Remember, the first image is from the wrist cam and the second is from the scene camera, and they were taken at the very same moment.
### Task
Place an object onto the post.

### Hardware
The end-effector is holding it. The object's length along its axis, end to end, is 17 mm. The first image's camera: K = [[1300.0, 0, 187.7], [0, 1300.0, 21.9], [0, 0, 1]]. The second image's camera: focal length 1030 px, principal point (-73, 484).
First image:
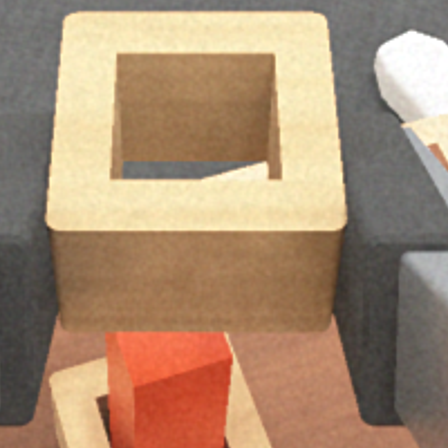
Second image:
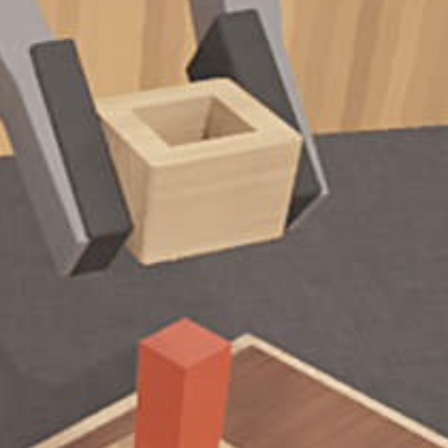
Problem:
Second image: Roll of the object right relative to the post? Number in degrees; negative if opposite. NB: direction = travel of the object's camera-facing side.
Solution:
-19

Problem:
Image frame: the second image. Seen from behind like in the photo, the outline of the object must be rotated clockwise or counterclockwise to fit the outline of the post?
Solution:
counterclockwise

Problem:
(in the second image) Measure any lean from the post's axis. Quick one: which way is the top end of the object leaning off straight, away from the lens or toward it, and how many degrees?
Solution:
Toward the lens, 2°

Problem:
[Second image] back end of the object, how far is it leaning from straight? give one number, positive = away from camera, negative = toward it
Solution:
-2°

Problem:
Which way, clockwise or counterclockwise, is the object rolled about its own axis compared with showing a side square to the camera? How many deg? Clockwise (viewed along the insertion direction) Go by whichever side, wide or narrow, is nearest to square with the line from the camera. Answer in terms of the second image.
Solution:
30 deg counterclockwise

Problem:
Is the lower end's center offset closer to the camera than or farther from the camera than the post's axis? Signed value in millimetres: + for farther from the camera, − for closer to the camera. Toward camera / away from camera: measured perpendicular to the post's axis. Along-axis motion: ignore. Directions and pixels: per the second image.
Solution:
0.4

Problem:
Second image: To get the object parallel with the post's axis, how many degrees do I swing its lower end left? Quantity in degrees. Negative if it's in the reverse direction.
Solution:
-3
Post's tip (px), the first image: (167, 326)
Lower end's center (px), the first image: (195, 221)
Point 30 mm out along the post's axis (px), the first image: (171, 183)
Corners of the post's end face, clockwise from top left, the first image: (103, 296), (199, 269), (233, 356), (133, 387)
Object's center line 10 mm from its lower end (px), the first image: (195, 161)
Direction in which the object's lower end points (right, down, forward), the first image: [0.00, 0.69, 0.72]
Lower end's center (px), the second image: (179, 215)
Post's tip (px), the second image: (185, 342)
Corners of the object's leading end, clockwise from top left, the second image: (81, 194), (212, 169), (284, 237), (142, 266)
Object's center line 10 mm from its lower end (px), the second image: (186, 160)
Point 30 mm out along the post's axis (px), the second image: (199, 194)
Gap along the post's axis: 26.0 mm
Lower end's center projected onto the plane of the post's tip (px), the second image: (169, 340)
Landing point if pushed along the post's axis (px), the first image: (188, 341)

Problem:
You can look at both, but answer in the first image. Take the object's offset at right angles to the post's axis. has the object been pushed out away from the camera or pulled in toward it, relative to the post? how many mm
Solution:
pulled in toward the camera, 1.8 mm

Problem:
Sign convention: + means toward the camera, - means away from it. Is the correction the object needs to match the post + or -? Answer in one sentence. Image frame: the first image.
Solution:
The correction is -.
